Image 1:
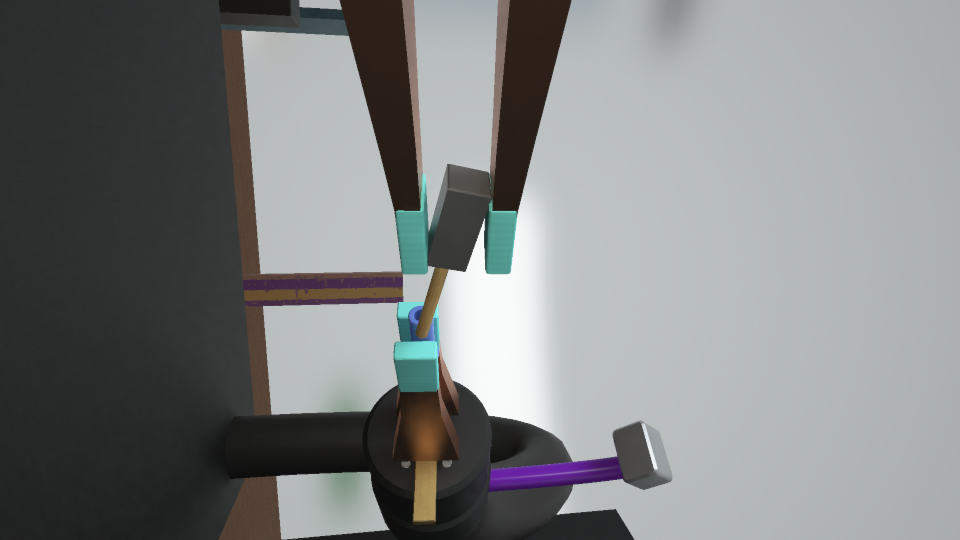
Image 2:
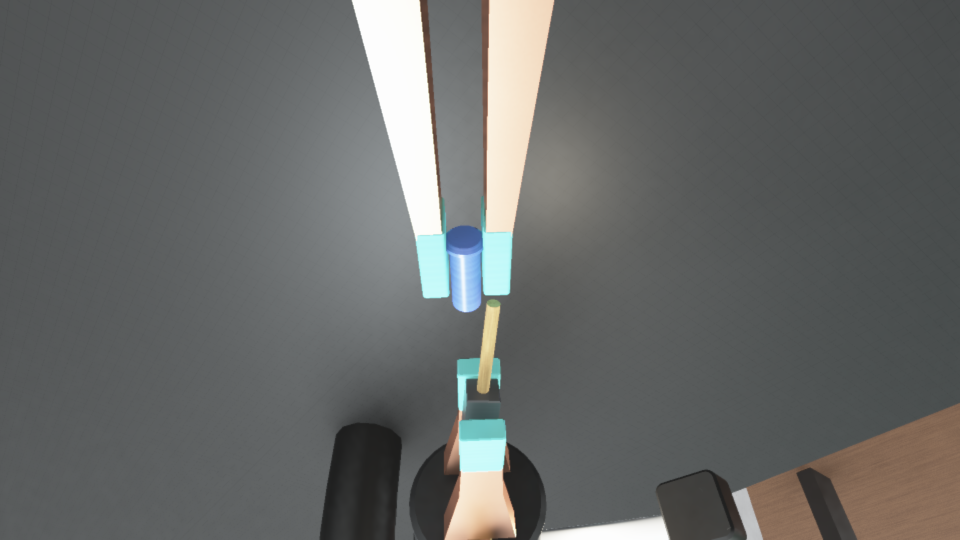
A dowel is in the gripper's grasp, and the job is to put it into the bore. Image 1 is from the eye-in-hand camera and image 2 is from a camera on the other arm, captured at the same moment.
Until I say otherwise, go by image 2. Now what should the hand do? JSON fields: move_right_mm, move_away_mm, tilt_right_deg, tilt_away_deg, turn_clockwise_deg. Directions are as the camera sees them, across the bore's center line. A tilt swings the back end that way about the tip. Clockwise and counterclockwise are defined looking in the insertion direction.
{"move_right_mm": -8.7, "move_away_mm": 0.4, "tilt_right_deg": 6, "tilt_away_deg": 14, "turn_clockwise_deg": 0}
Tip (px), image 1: (421,333)
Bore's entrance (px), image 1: (420,315)
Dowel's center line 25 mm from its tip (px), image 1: (436,287)
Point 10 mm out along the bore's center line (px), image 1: (419,299)
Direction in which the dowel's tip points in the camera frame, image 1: [-0.27, 0.69, 0.68]
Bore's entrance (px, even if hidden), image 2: (466,301)
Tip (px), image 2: (493,303)
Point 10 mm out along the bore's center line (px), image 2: (467,320)
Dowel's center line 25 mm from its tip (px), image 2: (486,360)
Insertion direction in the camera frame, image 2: [-0.01, -0.67, -0.74]
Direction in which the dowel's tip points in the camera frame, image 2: [0.09, -0.83, -0.55]
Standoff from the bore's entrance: 0.7 mm
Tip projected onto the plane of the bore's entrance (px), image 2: (493,302)
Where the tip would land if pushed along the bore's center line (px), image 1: (421,334)

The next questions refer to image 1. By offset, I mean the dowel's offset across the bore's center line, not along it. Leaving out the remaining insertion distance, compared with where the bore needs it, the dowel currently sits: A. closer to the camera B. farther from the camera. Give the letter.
A

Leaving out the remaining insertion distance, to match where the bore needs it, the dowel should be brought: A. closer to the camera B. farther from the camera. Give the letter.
B
